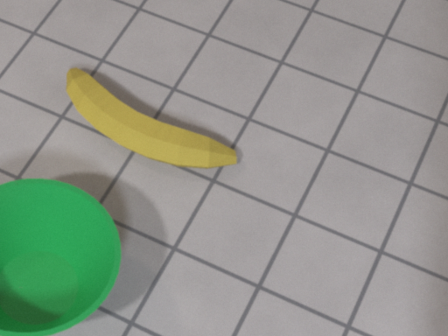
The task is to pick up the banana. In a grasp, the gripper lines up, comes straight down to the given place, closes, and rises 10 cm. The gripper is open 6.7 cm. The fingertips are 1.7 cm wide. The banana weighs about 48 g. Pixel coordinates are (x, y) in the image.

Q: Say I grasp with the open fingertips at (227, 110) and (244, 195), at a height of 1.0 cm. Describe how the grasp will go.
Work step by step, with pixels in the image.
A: Way in: clear.
The fingers overlap it by 0.4 cm from their tips.
They meet a corner or a slope.
That's too steep for friction to hold.
Answer: It slips out of the fingers as they lift.
